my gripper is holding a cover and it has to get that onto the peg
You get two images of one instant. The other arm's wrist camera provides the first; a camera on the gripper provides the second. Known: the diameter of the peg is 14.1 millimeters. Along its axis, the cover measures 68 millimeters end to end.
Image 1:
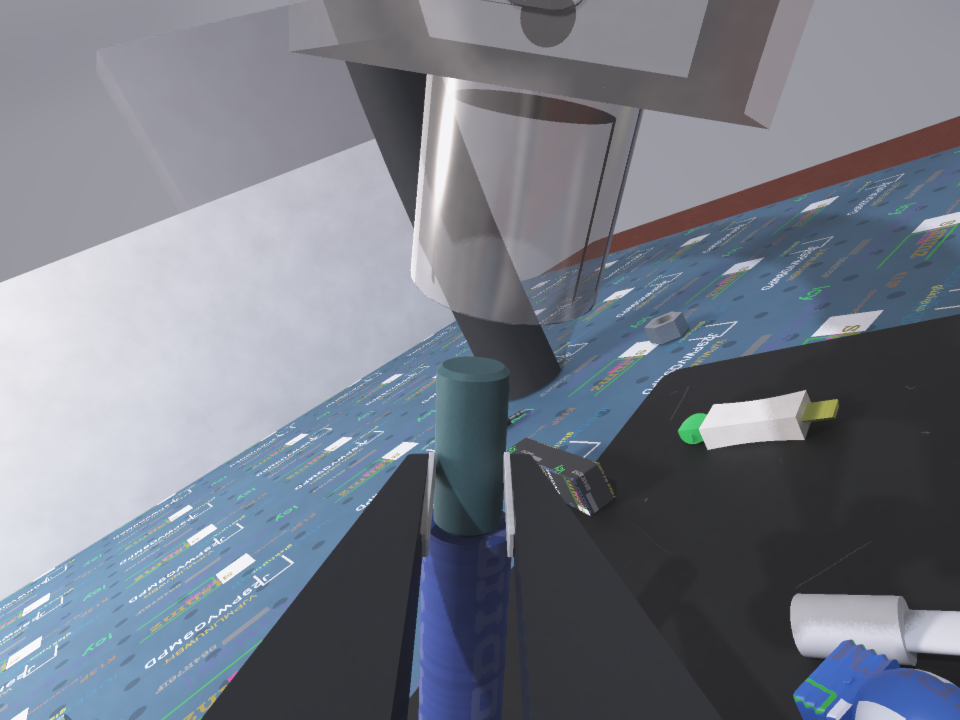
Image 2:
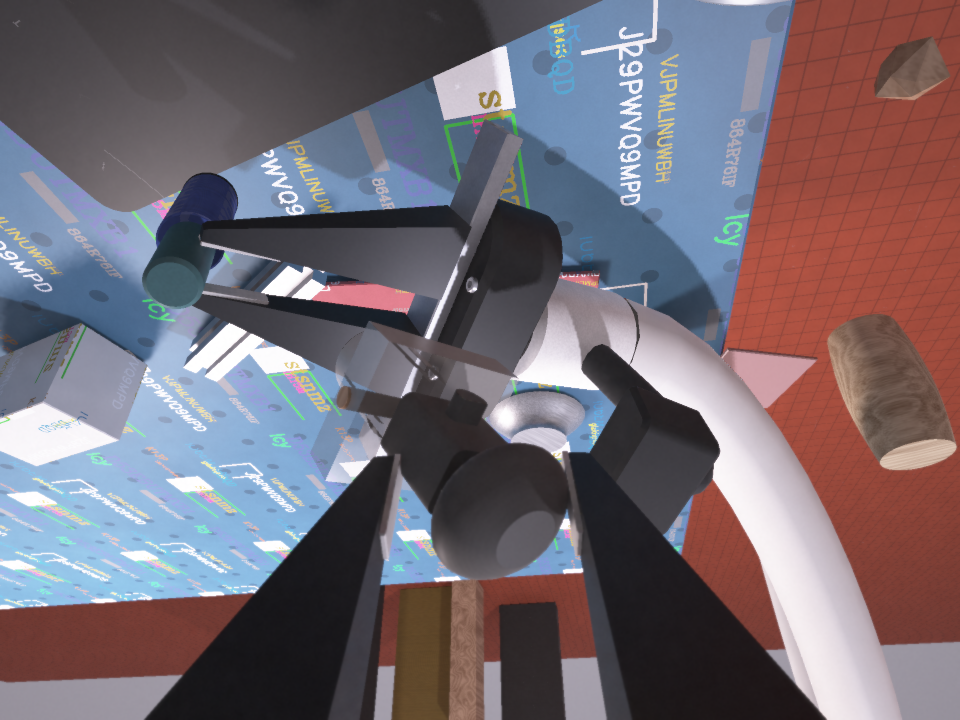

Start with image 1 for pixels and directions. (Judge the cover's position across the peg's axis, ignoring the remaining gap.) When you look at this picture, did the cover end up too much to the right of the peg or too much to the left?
right

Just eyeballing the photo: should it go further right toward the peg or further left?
It should go further left.

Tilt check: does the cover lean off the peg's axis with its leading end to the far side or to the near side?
Far side

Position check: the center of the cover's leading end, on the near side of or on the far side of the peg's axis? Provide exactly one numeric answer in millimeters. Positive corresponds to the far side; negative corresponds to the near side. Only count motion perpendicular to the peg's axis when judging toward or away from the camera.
-48.6

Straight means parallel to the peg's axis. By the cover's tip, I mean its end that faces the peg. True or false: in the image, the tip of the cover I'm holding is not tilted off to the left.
False

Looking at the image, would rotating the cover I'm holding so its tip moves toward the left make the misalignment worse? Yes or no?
Yes
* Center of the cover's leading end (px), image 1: (503, 283)
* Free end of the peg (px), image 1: (473, 365)
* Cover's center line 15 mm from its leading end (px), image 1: (528, 134)
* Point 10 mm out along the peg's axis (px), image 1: (475, 313)
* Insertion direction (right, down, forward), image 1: [-0.04, 0.96, 0.28]
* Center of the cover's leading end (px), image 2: (373, 363)
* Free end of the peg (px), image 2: (172, 284)
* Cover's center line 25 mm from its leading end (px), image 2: (416, 413)
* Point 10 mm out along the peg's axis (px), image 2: (165, 300)
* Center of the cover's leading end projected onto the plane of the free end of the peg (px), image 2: (363, 324)
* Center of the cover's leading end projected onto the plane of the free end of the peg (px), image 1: (493, 486)
